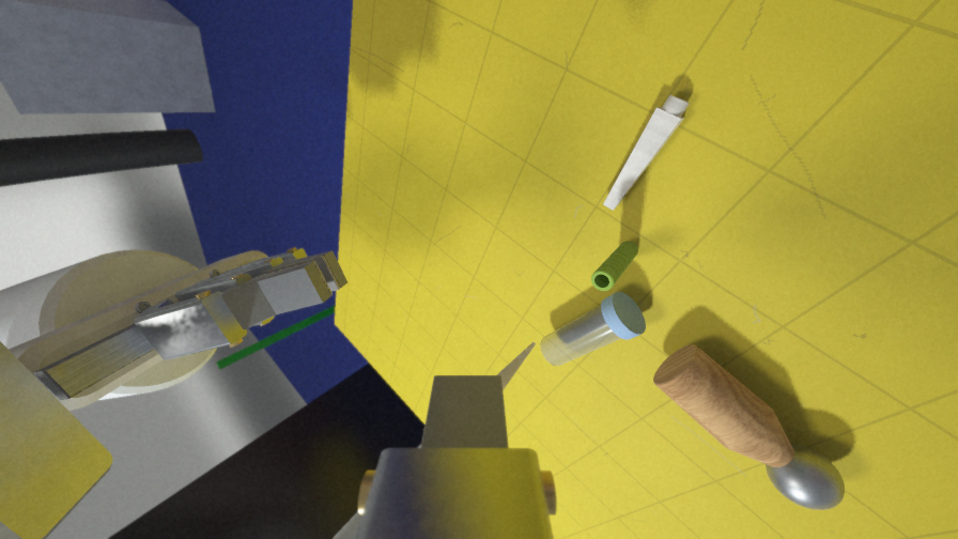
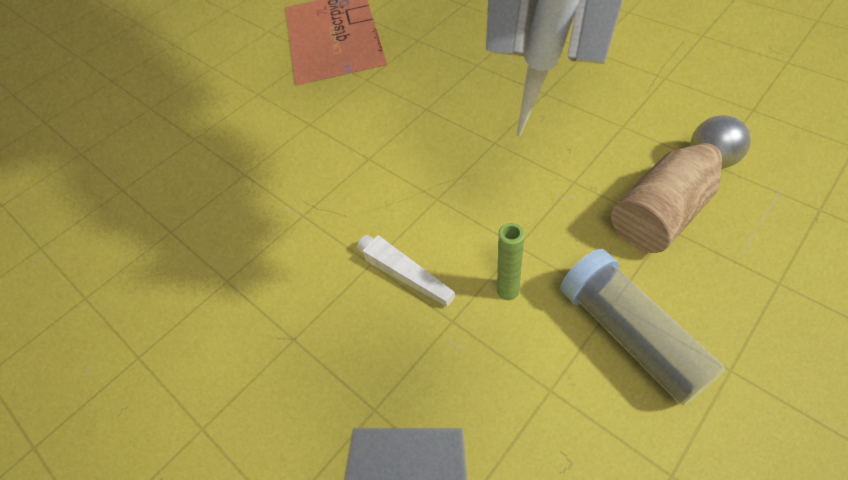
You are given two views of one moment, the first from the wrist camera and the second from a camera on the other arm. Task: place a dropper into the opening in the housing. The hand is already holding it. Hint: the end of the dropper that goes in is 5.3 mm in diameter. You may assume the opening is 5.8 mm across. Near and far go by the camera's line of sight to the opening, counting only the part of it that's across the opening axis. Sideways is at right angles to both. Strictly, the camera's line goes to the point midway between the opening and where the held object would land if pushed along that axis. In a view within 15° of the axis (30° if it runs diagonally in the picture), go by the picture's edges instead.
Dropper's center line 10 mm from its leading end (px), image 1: x=514, y=365
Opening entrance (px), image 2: x=511, y=232
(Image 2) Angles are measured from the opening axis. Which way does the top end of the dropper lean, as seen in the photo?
Right
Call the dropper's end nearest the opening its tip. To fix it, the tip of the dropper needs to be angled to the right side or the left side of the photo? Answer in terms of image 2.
It needs to be angled to the right side.
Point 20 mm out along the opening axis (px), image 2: x=513, y=194
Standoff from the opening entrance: 0.049 m
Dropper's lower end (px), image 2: x=518, y=134
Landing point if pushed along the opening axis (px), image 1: x=591, y=280
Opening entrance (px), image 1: x=601, y=281
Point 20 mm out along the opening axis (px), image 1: x=583, y=303
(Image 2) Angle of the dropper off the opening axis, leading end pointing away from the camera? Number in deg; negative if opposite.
5
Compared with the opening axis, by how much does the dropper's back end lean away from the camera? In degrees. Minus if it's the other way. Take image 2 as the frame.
-5
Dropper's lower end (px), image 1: x=534, y=343
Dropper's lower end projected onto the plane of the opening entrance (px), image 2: x=511, y=242
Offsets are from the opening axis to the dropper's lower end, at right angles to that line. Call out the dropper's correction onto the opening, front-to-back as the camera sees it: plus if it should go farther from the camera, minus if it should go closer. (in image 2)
+4 mm
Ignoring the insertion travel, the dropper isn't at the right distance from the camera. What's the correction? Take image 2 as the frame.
Move it farther from the camera.
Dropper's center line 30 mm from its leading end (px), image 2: x=546, y=42
